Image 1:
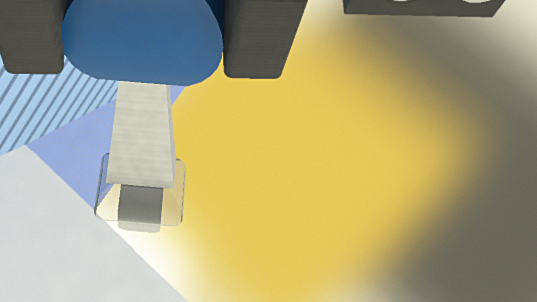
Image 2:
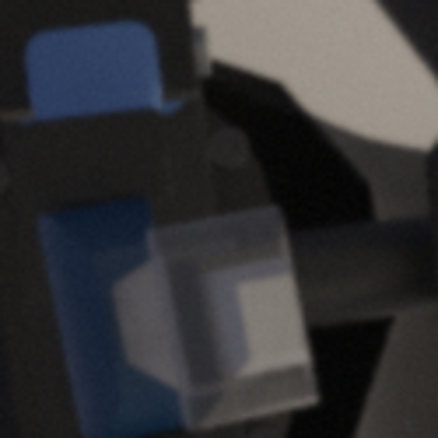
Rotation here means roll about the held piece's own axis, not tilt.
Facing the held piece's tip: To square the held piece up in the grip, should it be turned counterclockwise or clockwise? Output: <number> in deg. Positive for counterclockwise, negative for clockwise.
-4
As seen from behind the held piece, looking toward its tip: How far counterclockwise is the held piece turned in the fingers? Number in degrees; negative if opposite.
-4
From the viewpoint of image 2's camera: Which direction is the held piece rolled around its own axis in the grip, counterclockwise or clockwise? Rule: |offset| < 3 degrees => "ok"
counterclockwise
